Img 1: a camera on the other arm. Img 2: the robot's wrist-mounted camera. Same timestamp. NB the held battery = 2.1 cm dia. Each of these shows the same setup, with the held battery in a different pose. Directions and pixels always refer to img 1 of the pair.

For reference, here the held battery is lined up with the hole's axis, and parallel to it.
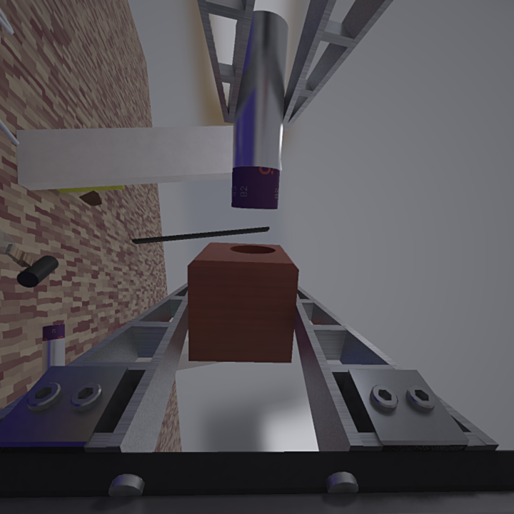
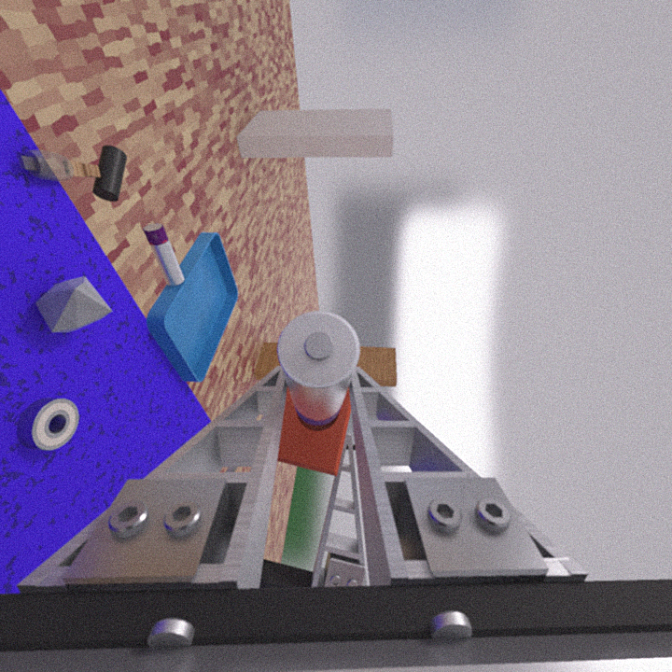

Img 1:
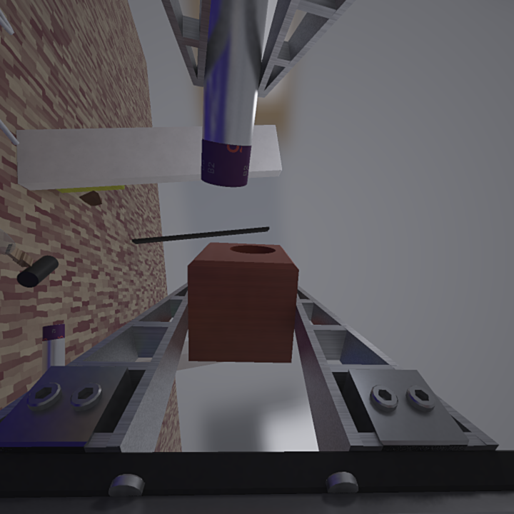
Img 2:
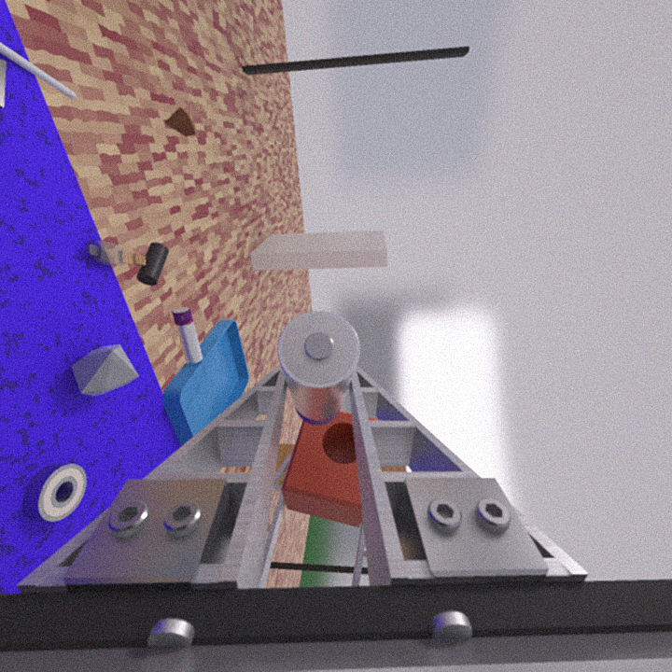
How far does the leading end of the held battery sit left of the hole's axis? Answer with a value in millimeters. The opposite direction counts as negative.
14

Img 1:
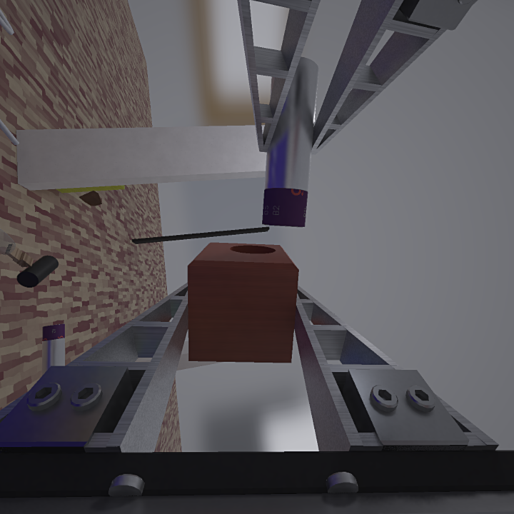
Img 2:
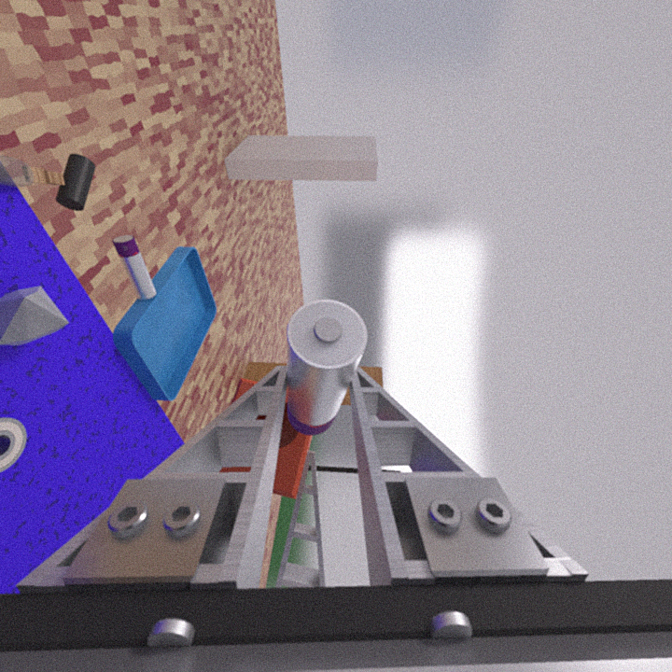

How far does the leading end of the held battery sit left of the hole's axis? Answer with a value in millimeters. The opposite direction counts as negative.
-14

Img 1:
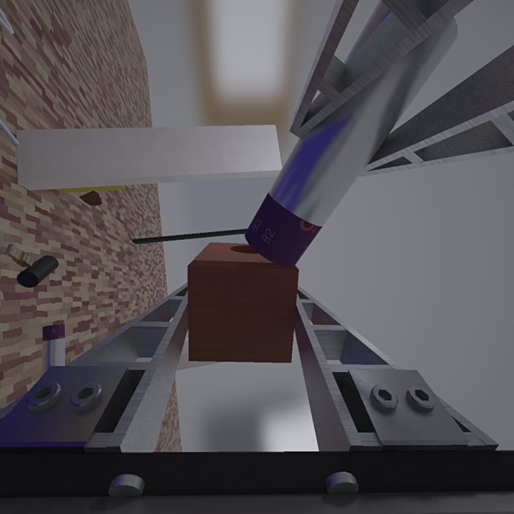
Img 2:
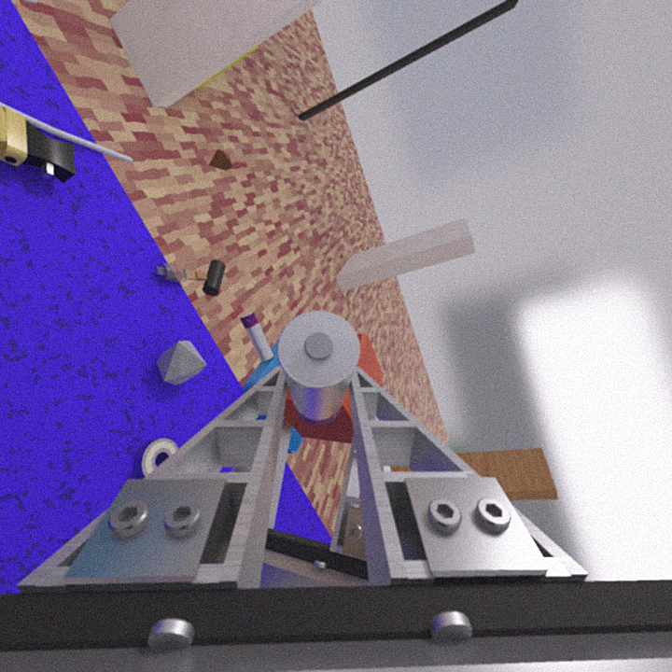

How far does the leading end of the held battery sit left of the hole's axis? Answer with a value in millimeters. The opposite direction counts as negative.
-7

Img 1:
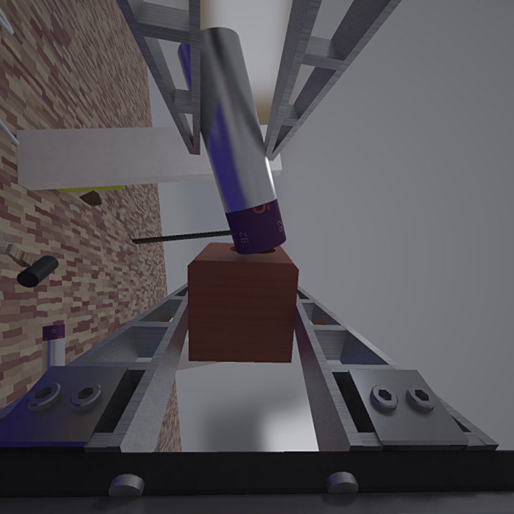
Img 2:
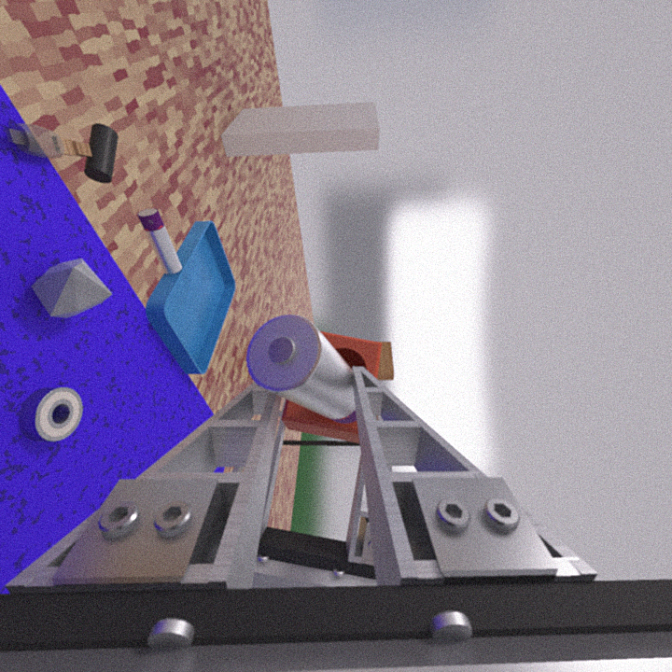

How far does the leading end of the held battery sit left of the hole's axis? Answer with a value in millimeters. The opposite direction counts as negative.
-4
